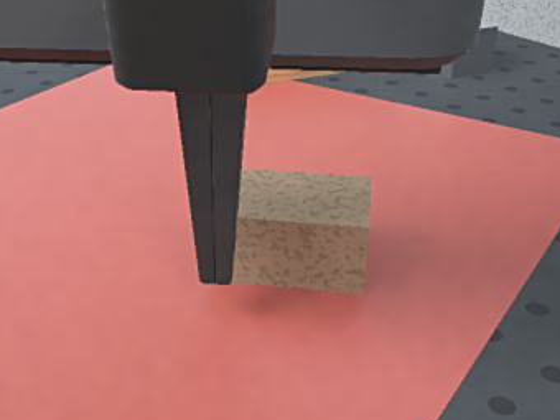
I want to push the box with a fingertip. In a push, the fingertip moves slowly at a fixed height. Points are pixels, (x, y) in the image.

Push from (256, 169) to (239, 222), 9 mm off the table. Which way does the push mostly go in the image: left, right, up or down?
down

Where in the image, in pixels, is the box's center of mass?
(291, 227)

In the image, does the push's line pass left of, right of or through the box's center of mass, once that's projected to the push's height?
Left of it

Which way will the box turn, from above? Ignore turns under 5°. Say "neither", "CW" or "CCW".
CCW
